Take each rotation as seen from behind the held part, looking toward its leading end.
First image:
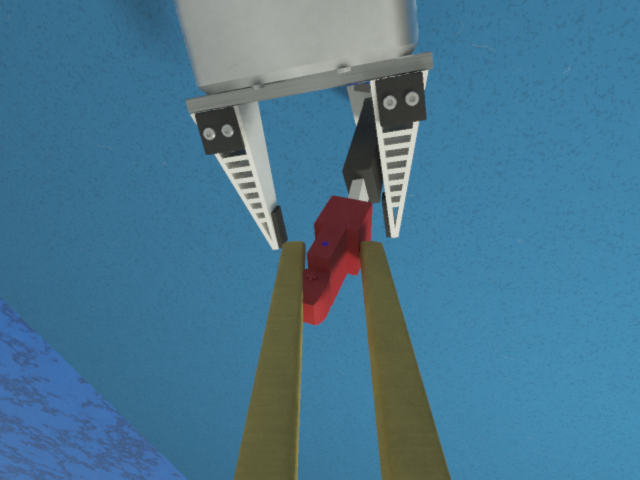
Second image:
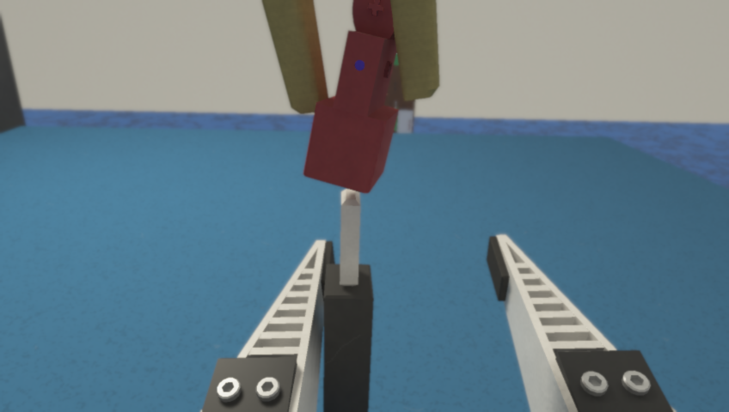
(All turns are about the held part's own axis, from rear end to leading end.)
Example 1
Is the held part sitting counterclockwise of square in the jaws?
yes
